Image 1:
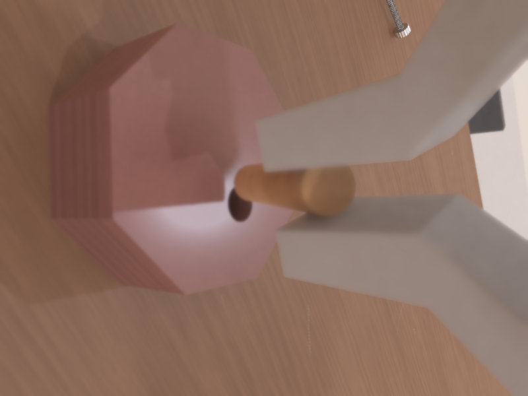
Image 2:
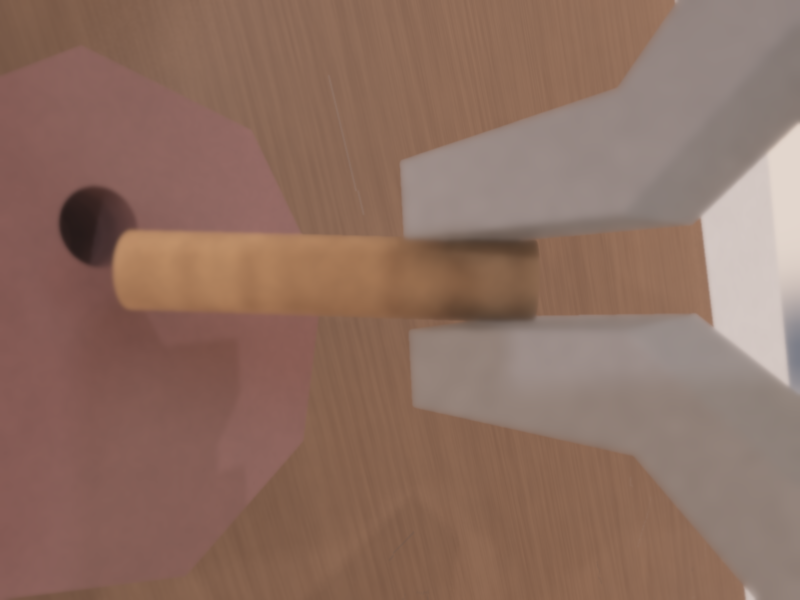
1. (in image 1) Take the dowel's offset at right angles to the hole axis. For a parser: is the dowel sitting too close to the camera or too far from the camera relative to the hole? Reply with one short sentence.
It is too close to the camera.
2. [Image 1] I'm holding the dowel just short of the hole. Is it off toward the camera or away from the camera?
It's off toward the camera.
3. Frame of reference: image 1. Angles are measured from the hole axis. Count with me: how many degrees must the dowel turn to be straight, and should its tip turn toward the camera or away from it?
35 degrees, toward the camera.
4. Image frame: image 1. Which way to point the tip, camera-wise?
Toward the camera.
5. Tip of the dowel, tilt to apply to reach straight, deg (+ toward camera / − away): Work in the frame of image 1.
35°
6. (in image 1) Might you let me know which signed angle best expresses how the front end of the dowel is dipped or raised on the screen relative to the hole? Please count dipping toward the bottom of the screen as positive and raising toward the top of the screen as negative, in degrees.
-3°
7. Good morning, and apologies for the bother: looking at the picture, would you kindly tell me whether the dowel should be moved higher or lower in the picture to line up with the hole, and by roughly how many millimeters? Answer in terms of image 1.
Lower, by 4.2 mm
